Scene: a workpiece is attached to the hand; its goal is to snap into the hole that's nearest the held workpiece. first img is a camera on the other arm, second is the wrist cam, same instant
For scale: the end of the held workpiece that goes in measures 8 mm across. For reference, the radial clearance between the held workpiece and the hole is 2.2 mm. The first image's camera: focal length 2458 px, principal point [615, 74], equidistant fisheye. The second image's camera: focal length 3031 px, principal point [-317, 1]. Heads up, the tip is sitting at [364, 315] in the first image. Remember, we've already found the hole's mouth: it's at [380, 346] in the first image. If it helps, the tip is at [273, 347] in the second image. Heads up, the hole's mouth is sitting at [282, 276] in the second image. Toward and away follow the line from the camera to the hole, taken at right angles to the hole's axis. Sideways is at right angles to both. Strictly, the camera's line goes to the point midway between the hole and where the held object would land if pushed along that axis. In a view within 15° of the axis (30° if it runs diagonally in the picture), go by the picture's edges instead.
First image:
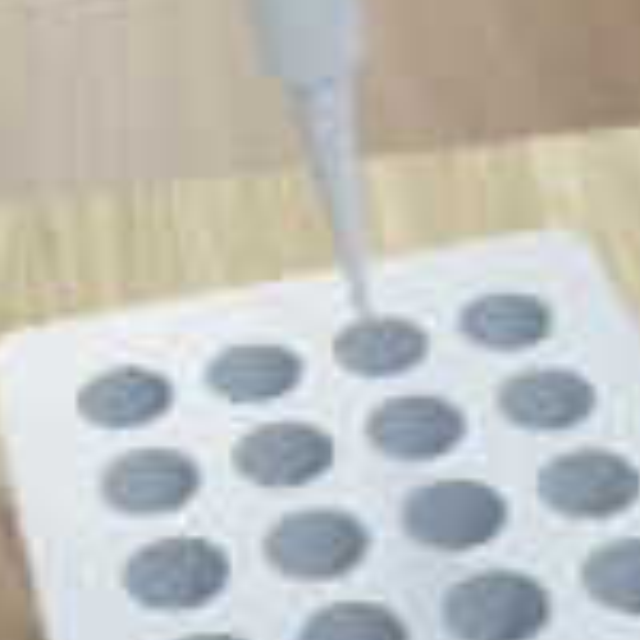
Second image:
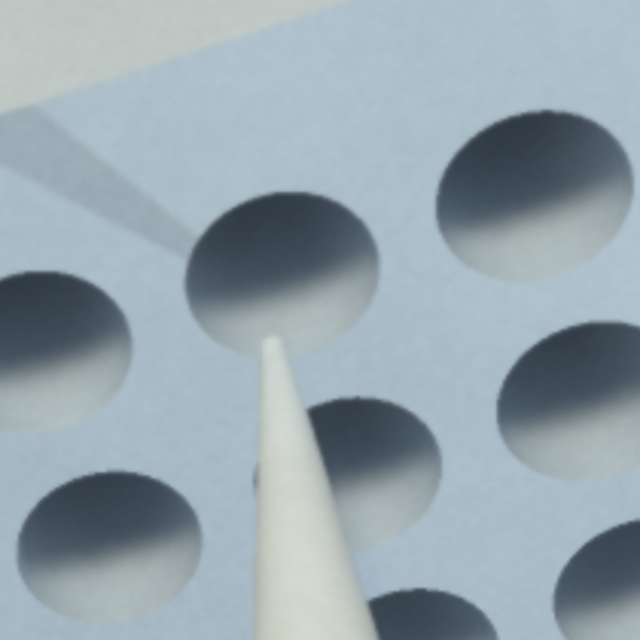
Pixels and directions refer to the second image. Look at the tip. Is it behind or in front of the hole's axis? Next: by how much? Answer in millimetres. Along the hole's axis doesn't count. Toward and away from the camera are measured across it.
Behind, 0.8 mm

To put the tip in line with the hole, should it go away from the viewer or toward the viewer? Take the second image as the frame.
Toward

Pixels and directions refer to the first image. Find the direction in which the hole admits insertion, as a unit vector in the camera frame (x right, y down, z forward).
[0.00, 0.85, 0.53]

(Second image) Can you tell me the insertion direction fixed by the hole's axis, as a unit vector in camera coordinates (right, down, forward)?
[-0.01, -0.44, 0.90]

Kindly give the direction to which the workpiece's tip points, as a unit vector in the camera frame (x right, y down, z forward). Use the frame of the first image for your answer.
[0.10, 0.84, 0.53]

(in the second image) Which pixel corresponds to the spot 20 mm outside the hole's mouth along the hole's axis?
[347, 455]

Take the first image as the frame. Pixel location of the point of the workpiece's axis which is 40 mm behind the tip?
[308, 43]

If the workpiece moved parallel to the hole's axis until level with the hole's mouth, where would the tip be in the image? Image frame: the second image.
[255, 296]

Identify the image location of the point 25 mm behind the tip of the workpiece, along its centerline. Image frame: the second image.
[308, 595]

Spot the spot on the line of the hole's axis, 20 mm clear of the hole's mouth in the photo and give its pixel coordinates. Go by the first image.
[372, 217]

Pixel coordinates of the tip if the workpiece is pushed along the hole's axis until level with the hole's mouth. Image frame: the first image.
[367, 353]

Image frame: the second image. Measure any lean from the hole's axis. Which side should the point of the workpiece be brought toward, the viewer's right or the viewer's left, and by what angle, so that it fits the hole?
The viewer's left, 6°

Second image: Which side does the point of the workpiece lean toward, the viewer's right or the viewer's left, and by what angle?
The viewer's right, 6°
